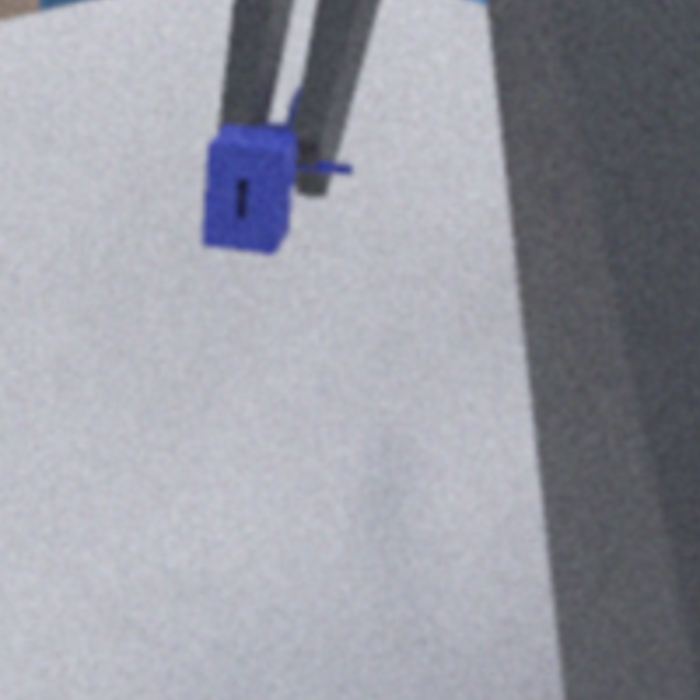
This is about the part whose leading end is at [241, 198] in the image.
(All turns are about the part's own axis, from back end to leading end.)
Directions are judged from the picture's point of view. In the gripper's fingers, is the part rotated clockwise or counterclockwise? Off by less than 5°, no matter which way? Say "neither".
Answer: neither
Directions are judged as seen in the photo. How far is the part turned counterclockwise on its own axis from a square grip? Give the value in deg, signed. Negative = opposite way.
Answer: 0
